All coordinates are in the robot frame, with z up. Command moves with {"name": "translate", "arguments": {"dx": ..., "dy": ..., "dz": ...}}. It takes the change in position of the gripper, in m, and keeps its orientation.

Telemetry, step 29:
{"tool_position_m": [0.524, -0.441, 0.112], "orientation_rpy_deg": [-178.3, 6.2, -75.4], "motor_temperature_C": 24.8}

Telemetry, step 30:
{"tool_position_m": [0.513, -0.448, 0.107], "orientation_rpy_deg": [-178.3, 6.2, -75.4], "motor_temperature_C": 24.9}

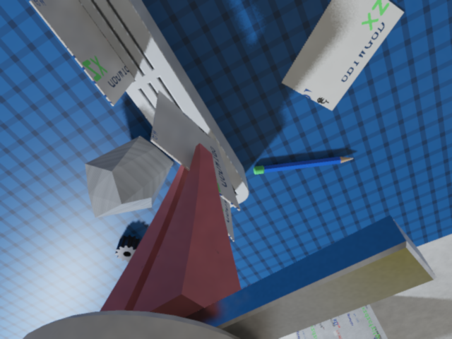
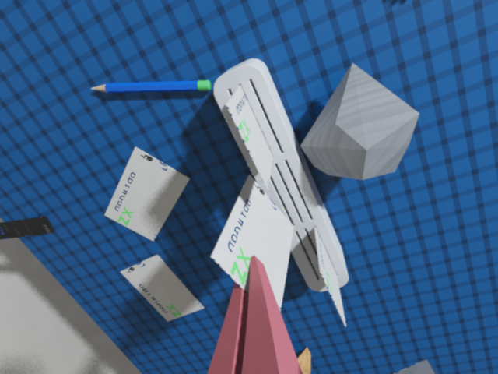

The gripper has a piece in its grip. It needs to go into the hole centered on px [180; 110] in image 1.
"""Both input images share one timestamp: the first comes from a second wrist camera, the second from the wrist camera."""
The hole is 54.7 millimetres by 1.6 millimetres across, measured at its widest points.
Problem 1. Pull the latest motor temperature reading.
24.9 C
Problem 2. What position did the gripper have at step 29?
[0.524, -0.441, 0.112]
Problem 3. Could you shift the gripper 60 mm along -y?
{"name": "translate", "arguments": {"dx": 0.000, "dy": -0.060, "dz": 0.000}}
